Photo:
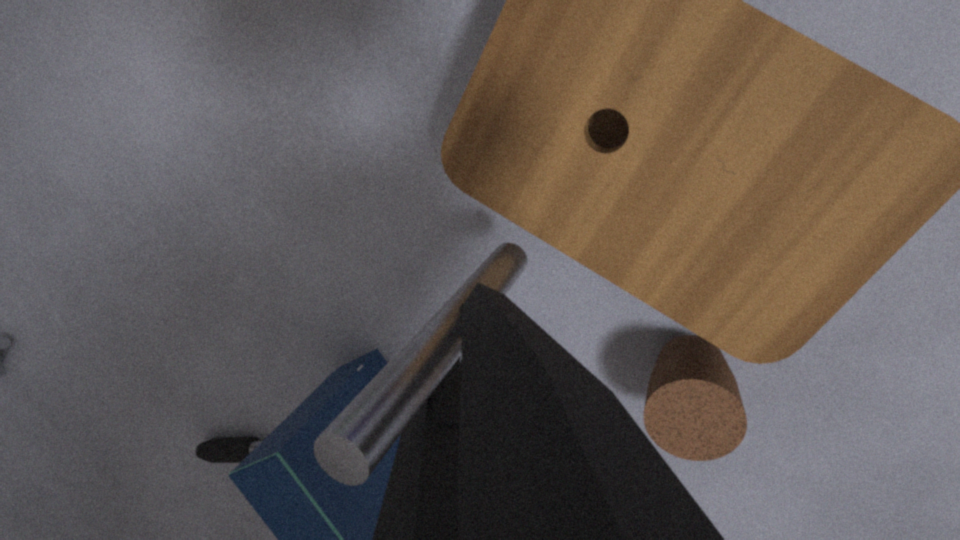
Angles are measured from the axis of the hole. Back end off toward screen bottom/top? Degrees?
Toward screen bottom, 2°
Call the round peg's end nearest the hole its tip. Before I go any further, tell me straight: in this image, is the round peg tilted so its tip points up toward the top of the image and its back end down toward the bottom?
Yes
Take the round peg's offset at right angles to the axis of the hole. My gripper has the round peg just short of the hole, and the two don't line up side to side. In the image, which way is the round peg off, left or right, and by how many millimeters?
Left, 20 mm
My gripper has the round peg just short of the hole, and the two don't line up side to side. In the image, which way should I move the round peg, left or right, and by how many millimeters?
Right, 20 mm
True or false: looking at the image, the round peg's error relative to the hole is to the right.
False
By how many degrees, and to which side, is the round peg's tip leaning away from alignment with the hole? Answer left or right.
4 degrees, right
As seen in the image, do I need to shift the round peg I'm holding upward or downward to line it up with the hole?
upward
